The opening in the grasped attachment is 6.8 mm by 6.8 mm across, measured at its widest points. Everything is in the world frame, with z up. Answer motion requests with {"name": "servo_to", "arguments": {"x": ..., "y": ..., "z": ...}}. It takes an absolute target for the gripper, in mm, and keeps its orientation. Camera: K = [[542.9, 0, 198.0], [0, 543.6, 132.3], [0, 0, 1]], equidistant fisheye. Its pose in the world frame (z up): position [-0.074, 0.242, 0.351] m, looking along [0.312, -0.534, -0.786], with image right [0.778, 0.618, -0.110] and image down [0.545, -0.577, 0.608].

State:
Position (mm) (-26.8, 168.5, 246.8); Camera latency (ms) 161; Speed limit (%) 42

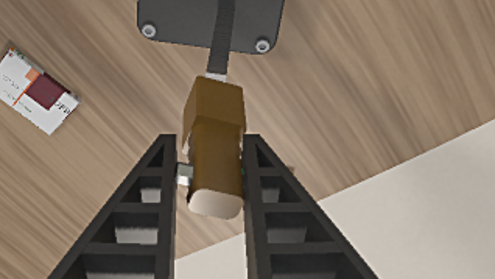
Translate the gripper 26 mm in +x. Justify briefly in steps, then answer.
Now at (-26.8, 168.5, 246.8)
Move by (26.0, 0.0, 0.0)
x: -26.8 + 26.0 = -0.8
y: 168.5 + 0.0 = 168.5
z: 246.8 + 0.0 = 246.8
Answer: {"name": "servo_to", "arguments": {"x": -0.8, "y": 168.5, "z": 246.8}}
